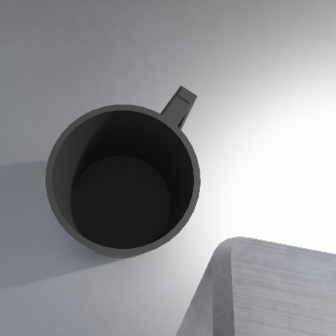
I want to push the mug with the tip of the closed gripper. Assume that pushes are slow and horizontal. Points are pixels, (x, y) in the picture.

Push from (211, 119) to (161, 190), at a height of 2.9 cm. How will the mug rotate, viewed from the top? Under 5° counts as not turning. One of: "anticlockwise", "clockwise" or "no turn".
clockwise
